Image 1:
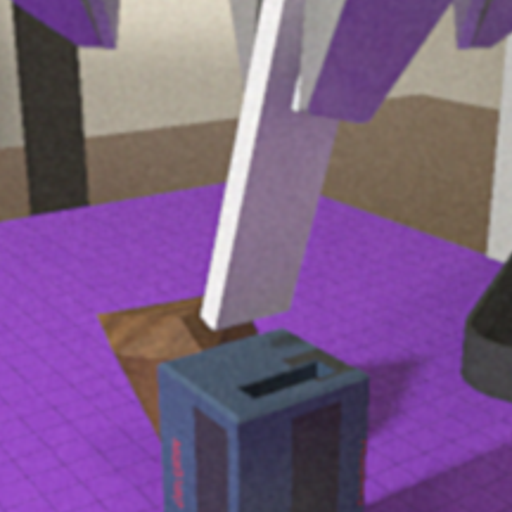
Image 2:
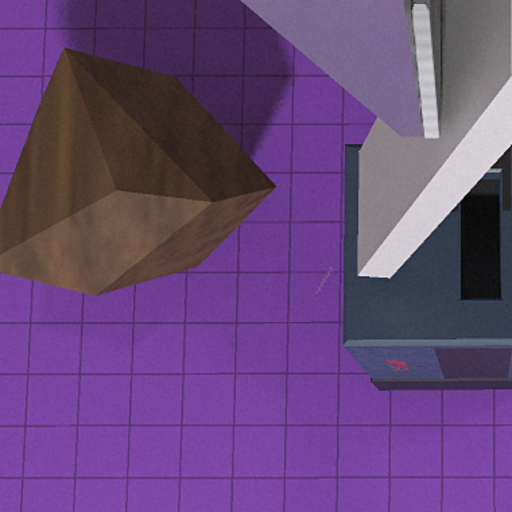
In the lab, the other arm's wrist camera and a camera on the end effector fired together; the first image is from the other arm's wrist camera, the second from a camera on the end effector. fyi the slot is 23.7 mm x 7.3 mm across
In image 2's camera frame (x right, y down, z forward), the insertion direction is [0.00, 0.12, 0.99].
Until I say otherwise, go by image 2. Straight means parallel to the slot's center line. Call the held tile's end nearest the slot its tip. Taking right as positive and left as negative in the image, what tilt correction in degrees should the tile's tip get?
17°
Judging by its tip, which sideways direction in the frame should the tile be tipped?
Right
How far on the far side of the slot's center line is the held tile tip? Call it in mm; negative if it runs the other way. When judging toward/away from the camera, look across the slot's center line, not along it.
4.8
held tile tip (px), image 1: x=246, y=313
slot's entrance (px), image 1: x=287, y=378
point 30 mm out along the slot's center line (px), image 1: x=288, y=256
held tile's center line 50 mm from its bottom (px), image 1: x=288, y=131
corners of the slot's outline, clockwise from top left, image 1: x=236, y=386, x=317, y=359, x=336, y=370, x=254, y=398
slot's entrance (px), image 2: x=480, y=234
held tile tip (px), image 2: x=374, y=214
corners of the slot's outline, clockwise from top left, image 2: x=460, y=171, x=499, y=171, x=501, y=298, x=460, y=298
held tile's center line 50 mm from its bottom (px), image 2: x=451, y=101
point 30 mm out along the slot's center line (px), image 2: x=478, y=183
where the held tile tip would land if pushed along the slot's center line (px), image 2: x=380, y=229
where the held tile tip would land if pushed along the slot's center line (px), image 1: x=246, y=349
